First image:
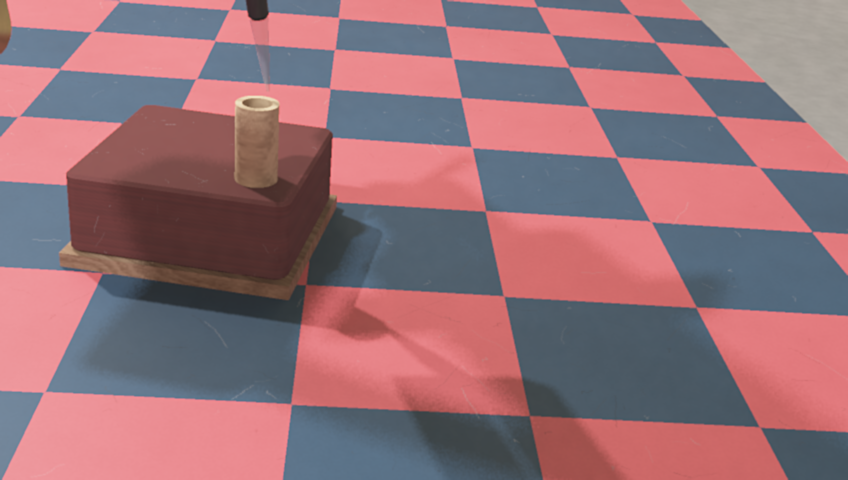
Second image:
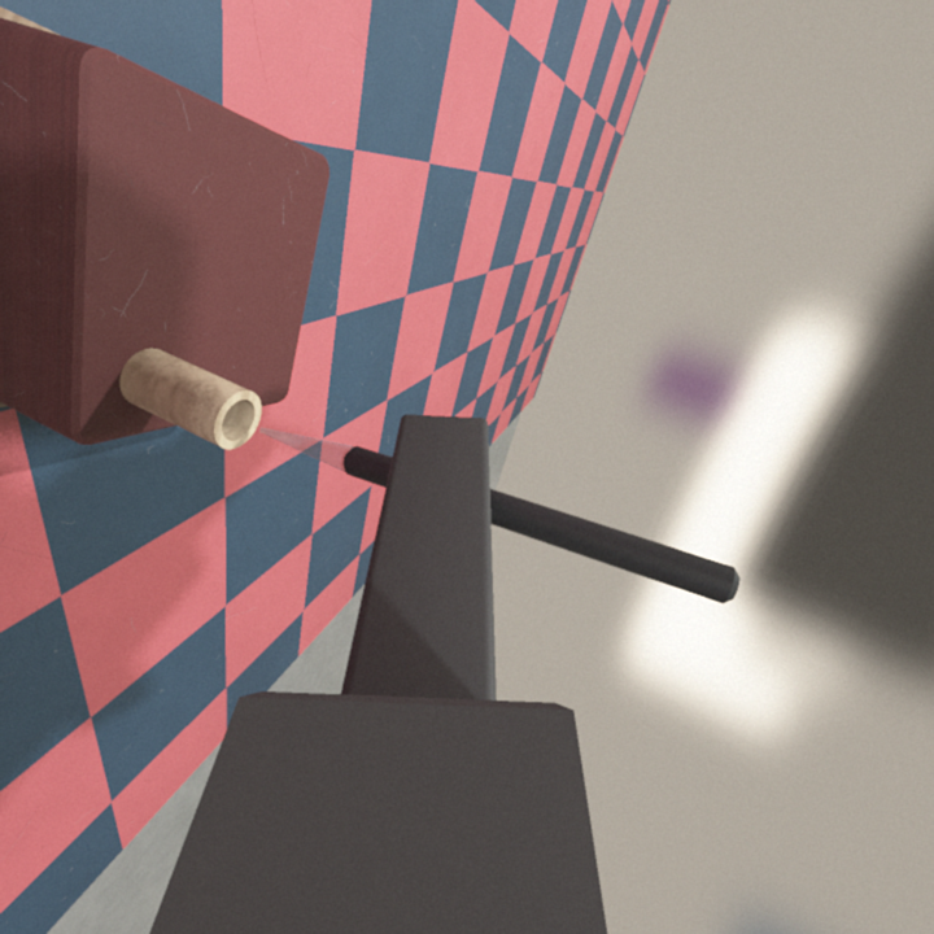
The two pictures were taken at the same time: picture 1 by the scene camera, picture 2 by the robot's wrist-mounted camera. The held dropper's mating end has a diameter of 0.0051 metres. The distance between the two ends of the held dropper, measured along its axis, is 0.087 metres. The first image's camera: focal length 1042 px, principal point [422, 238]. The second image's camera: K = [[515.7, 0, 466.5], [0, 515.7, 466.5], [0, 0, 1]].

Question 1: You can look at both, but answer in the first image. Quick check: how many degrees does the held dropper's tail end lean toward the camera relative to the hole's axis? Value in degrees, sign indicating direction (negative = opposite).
0
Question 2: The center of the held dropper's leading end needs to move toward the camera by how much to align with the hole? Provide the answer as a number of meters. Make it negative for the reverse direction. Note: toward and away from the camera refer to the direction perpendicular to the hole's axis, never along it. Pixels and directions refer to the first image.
0.0032
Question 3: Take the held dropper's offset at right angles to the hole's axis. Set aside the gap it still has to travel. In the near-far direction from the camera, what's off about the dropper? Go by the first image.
It's too far from the camera.
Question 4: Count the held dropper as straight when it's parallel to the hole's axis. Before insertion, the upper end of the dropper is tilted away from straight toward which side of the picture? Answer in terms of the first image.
Left
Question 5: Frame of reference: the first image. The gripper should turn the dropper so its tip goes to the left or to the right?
So the tip goes to the left.
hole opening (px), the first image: [257, 103]
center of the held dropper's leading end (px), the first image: [268, 91]
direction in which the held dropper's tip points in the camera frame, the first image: [0.05, 0.88, 0.47]
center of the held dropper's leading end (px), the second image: [261, 430]
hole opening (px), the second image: [239, 420]
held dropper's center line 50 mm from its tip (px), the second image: [498, 508]
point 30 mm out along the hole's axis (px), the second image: [374, 484]
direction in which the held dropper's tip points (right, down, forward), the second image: [-0.91, -0.28, 0.30]
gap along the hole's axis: 0.0023 m
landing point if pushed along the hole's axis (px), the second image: [252, 425]
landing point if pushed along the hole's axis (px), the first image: [268, 99]
